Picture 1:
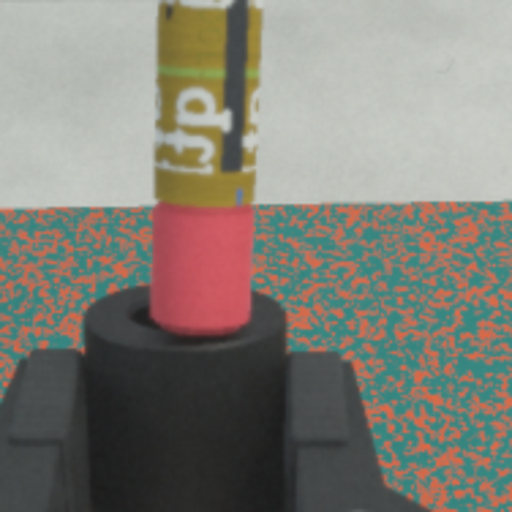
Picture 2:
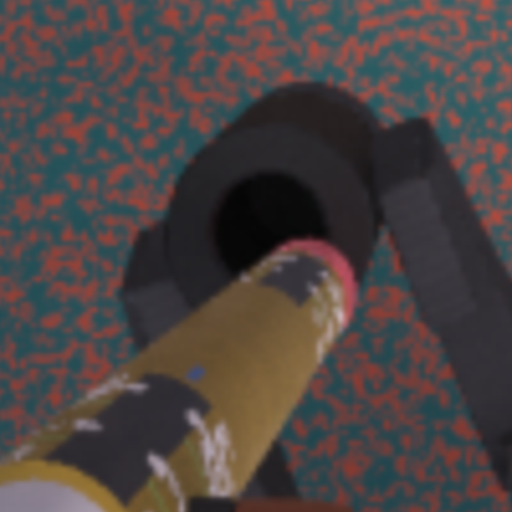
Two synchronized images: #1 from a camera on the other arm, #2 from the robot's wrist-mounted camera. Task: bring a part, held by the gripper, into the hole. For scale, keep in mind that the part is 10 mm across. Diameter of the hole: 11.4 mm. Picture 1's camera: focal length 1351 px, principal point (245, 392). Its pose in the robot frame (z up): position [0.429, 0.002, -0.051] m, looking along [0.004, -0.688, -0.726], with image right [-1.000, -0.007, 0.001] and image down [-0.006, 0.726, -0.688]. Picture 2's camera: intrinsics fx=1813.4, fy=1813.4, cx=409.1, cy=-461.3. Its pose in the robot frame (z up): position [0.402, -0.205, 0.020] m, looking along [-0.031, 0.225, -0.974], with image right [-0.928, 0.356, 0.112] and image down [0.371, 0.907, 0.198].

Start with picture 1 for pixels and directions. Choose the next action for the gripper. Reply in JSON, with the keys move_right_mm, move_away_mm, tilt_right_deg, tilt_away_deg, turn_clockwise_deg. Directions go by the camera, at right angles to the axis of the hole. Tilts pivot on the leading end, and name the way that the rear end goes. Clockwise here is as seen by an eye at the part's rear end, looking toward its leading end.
{"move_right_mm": -1.5, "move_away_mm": 6.7, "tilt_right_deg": -2, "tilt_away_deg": -5, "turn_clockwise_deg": 0}
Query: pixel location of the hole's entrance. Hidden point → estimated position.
(185, 311)
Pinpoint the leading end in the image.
(199, 325)
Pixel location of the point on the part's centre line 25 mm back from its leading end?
(208, 73)
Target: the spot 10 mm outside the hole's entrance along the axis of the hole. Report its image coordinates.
(184, 220)
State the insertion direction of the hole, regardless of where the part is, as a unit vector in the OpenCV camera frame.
[0.00, 0.92, 0.38]
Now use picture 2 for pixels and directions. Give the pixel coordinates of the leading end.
(307, 291)
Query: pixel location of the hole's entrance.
(268, 232)
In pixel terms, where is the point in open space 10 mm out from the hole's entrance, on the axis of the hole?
(256, 251)
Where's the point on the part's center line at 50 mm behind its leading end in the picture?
(242, 362)
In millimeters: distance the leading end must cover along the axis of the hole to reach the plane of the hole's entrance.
0.8 mm
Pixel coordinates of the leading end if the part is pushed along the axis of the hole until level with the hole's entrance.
(308, 289)
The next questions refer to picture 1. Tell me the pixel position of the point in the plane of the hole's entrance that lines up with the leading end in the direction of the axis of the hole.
(199, 332)
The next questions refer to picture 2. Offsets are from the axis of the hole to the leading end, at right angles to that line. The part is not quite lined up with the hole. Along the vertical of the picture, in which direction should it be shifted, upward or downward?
Upward
